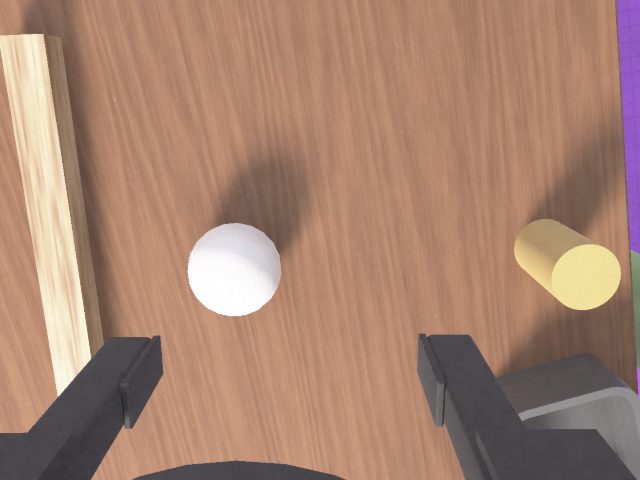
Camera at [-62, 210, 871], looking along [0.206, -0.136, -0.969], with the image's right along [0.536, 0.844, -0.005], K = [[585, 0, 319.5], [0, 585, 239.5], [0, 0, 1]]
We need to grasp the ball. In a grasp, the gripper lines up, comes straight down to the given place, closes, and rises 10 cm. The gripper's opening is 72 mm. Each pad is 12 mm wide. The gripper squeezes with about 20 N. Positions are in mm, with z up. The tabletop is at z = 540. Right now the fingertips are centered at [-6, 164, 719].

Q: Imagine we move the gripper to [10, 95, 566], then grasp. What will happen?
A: A finger catches its edge, and pushes it aside.

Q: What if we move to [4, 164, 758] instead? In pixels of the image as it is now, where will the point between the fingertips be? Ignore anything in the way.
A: [305, 466]
